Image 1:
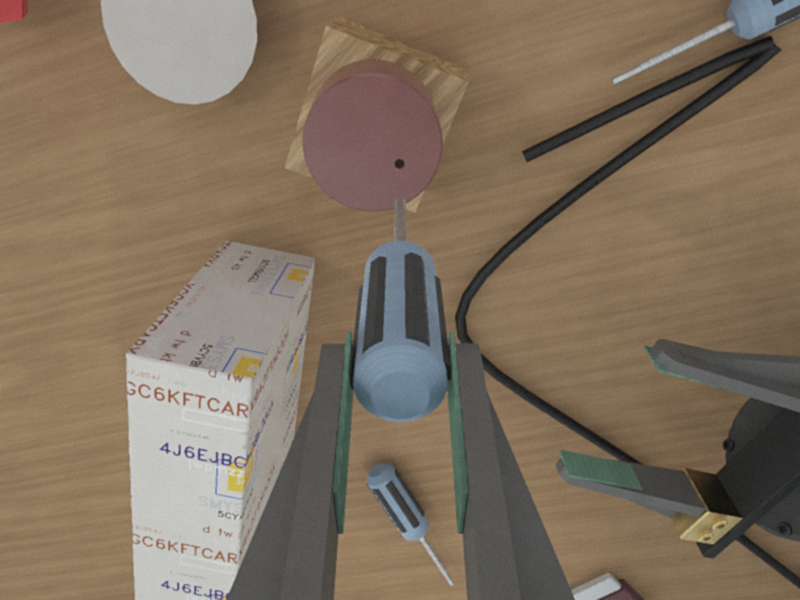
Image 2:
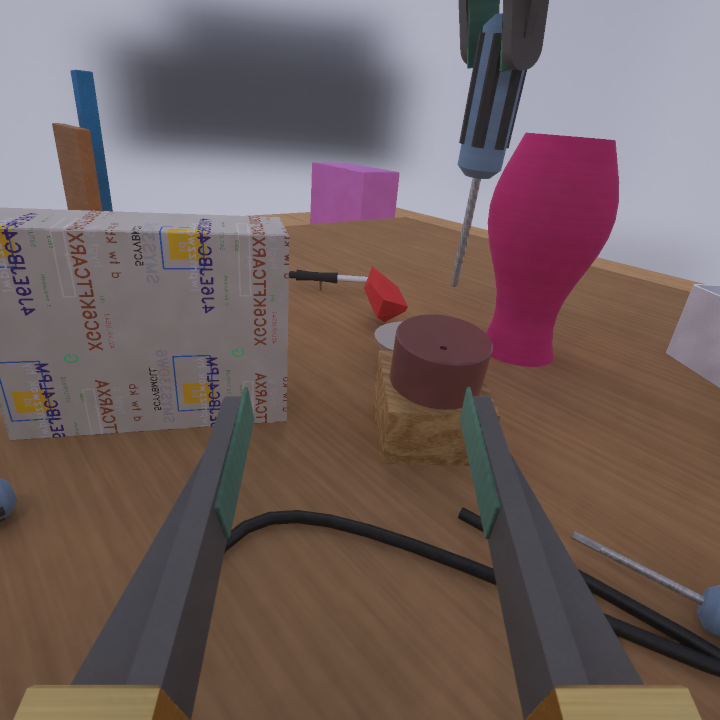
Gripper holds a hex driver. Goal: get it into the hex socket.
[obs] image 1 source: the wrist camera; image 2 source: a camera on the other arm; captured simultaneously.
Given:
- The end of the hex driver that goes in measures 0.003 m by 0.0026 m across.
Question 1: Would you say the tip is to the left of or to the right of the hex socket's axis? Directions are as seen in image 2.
left

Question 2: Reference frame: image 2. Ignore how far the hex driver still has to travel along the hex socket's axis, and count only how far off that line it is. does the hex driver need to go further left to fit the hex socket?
no

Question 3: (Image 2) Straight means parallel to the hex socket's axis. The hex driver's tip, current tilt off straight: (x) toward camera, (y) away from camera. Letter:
x

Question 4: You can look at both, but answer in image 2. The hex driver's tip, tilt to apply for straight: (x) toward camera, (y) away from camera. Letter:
y

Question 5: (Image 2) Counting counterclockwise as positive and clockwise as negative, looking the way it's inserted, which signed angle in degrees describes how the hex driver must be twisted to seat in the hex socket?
-20°

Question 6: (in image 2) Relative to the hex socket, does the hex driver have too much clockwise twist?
No.
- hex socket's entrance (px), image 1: [399, 163]
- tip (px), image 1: [400, 200]
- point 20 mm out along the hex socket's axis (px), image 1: [401, 185]
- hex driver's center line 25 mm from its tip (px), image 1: [400, 236]
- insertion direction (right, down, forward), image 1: [-0.02, -0.50, 0.87]
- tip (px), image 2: [454, 285]
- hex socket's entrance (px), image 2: [443, 348]
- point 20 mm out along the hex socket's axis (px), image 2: [452, 306]
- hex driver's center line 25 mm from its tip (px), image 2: [467, 223]
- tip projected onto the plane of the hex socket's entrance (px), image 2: [441, 347]
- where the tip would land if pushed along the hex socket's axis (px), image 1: [398, 167]

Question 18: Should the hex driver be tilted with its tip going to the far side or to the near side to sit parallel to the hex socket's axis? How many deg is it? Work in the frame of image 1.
near side, 1°
